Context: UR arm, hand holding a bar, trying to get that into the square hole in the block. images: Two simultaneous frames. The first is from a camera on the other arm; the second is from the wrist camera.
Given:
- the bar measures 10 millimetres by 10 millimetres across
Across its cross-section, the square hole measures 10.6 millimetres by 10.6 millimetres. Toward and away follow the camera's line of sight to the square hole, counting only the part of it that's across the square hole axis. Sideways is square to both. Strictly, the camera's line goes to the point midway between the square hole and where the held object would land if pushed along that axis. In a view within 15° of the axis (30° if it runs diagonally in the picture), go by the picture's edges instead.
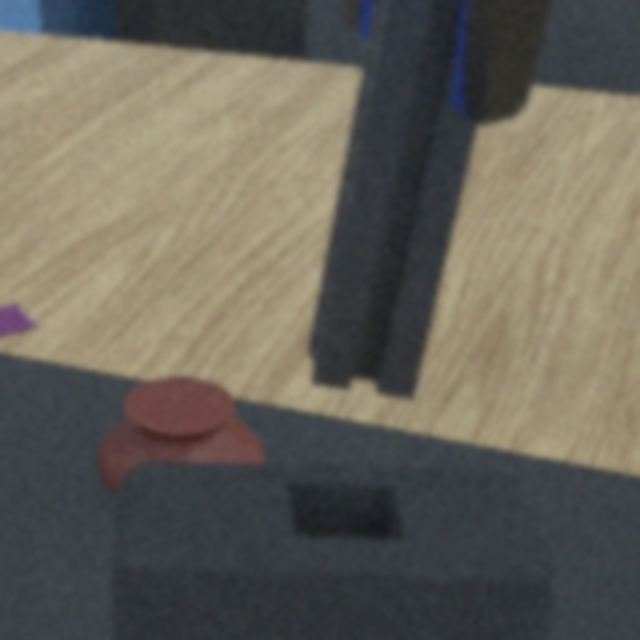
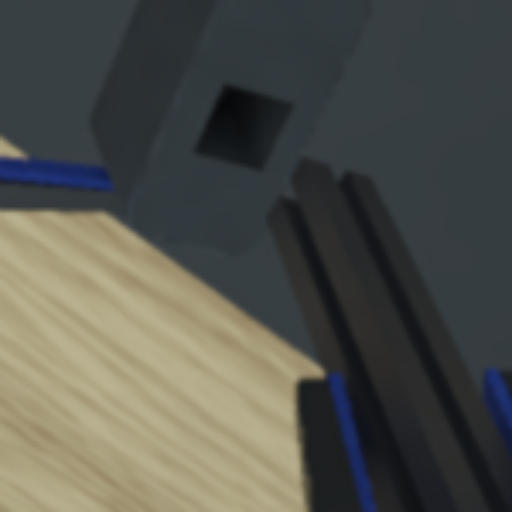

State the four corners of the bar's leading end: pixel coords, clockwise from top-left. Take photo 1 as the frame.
(307, 344), (402, 358), (414, 400), (312, 385)

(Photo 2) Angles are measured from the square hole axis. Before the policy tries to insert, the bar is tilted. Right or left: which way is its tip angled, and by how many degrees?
Right, 6 degrees

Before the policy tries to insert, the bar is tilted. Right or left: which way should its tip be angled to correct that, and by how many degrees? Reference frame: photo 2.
Left, 6 degrees

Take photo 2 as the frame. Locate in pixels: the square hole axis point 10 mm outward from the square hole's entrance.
(266, 166)

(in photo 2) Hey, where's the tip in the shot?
(318, 197)

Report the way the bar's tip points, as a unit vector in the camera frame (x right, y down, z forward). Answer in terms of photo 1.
[-0.11, 0.92, 0.38]

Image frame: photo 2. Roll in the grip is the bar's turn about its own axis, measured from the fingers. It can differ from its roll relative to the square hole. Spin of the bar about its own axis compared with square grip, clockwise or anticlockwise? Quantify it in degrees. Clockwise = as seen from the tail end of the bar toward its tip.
27° clockwise

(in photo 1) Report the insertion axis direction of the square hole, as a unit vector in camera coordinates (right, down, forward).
[0.02, 0.93, 0.37]

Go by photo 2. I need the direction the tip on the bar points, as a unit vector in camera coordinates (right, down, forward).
[-0.16, -0.51, 0.85]

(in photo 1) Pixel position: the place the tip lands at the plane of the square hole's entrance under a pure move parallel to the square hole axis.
(352, 473)

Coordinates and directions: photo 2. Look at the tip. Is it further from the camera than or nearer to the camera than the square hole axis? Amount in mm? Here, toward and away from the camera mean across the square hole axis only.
7.0 mm further

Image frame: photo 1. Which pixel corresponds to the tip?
(358, 371)

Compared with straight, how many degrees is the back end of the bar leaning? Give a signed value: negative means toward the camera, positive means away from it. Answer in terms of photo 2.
+4°

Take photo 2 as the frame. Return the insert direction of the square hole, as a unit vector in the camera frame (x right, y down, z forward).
[-0.22, -0.40, 0.89]

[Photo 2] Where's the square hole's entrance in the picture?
(243, 128)

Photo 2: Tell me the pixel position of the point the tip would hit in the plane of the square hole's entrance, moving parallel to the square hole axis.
(288, 152)

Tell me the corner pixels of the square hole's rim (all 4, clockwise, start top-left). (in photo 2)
(224, 83), (295, 103), (262, 171), (192, 153)

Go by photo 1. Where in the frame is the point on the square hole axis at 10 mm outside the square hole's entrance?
(349, 419)

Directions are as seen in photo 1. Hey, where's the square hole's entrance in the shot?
(344, 510)

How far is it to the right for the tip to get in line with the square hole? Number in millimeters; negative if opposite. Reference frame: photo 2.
-3.4

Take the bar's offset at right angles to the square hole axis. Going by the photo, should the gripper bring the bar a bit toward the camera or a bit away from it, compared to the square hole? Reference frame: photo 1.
A bit toward the camera, 7.7 mm.

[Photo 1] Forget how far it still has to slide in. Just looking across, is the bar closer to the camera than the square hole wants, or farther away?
farther away
